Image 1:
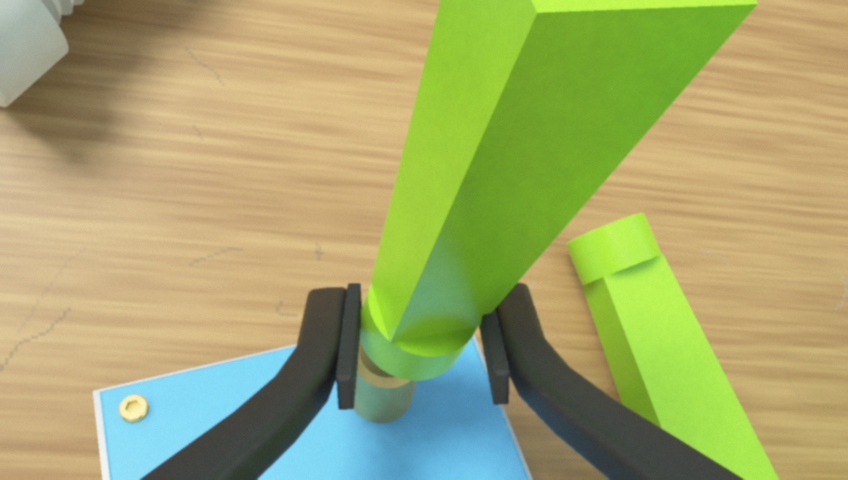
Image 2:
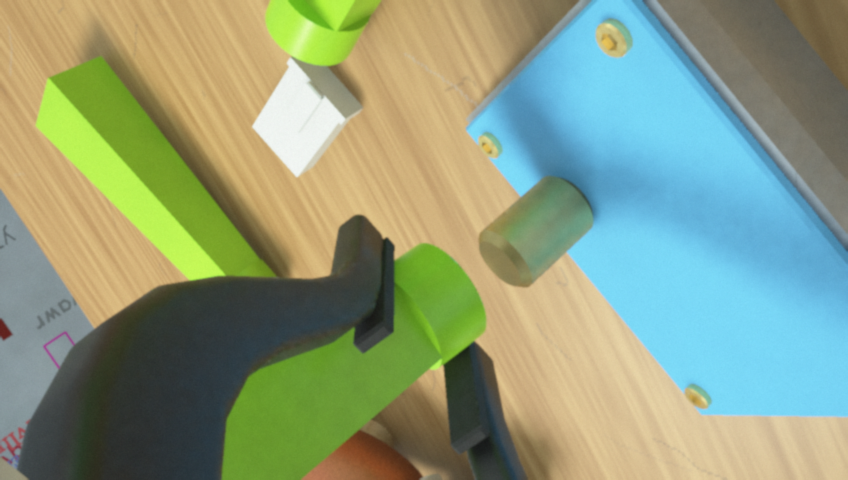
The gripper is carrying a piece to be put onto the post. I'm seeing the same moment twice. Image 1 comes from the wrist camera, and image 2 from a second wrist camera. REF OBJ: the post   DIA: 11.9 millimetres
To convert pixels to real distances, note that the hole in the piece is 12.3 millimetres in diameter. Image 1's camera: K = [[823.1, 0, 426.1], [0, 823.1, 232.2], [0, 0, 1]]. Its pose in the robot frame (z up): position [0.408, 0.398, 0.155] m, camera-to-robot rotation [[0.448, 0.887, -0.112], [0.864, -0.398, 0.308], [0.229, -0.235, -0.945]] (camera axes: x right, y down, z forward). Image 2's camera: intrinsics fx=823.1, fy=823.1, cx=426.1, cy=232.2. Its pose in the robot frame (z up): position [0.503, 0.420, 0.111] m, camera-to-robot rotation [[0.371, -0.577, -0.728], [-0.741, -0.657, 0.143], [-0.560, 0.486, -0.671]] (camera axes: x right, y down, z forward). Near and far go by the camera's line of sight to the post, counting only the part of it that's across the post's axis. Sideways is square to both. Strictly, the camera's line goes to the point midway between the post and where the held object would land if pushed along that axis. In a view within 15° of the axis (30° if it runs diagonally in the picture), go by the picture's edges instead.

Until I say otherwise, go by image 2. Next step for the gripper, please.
Tilt the piece's back end 6° down in the image and 5° away from the camera, pivoting on its leading end. Move the piece 2.3 mm down in the image and 2.1 mm away from the camera. Then guide it straight on.
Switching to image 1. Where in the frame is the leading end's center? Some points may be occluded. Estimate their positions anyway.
(410, 330)
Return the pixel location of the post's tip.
(387, 352)
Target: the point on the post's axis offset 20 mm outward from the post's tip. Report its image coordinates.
(398, 290)
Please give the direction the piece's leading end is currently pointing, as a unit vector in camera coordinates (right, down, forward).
[-0.24, 0.53, 0.81]
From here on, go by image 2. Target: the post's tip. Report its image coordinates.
(499, 264)
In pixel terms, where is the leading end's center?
(449, 289)
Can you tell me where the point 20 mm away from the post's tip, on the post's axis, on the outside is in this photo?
(409, 344)
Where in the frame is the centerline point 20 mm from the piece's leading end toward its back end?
(347, 362)
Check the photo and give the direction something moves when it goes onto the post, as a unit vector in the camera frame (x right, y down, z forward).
[0.72, -0.61, 0.34]
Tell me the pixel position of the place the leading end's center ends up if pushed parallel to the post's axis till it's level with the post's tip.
(493, 250)
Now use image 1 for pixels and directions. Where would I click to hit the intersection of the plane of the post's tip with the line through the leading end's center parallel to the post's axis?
(404, 358)
